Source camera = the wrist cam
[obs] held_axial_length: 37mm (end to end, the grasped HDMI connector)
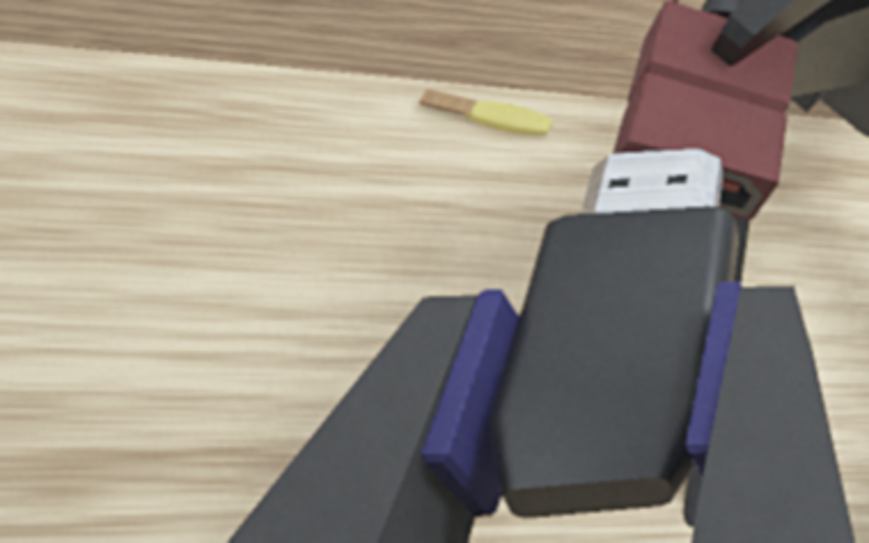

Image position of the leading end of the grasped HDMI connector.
(657, 163)
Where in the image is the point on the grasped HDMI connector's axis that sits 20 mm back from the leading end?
(625, 324)
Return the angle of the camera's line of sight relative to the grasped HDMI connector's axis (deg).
51
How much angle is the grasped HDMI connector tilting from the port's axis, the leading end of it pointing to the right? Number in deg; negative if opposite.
-1
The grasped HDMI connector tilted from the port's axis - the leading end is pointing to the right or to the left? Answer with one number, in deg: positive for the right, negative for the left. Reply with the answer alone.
-1
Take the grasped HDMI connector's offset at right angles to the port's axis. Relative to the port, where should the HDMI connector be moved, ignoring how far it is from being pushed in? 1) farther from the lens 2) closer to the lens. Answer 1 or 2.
1
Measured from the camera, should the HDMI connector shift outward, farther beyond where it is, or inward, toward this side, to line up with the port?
Outward
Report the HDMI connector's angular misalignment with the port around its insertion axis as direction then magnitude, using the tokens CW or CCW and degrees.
CCW 28
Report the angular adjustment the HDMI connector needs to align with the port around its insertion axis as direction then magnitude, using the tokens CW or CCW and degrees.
CW 28
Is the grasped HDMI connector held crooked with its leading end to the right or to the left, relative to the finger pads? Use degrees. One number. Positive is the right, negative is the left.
-4
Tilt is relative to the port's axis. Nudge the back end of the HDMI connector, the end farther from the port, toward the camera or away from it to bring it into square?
Away from it
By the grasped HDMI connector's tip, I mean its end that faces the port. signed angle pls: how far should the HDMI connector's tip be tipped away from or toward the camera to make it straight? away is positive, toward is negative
-4°
